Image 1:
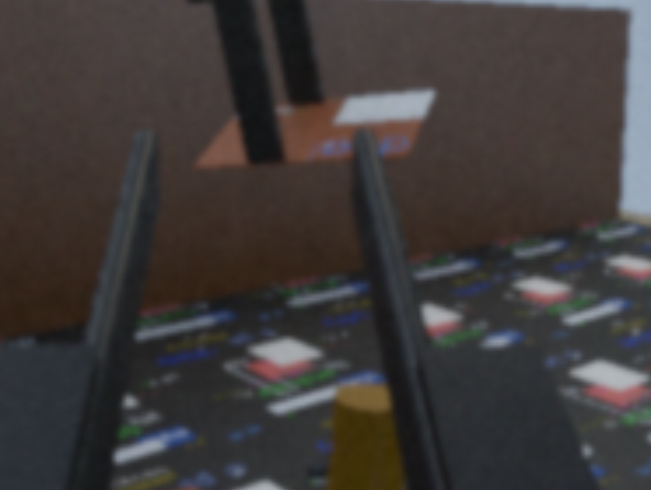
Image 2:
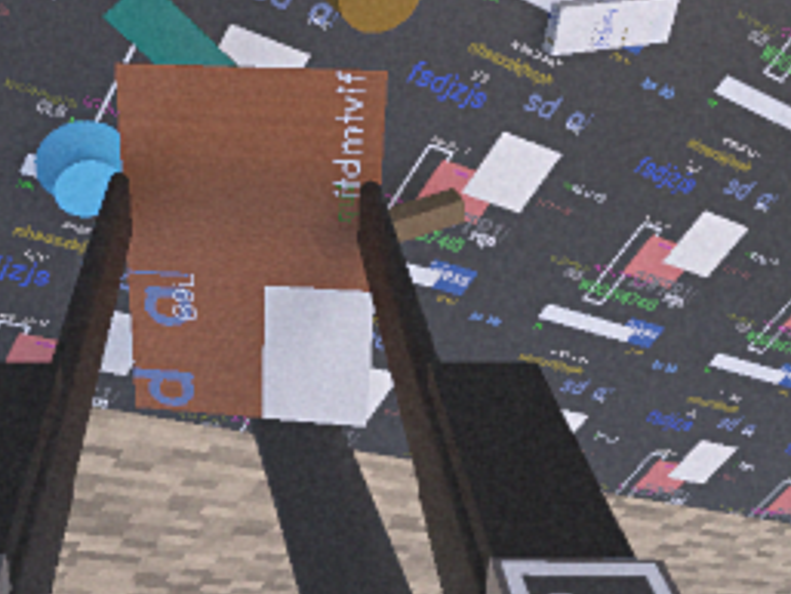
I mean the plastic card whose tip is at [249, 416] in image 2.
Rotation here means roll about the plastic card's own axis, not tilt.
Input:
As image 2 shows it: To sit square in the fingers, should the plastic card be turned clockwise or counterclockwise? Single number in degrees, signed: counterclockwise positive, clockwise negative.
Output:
6
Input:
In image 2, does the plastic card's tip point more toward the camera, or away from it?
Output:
away
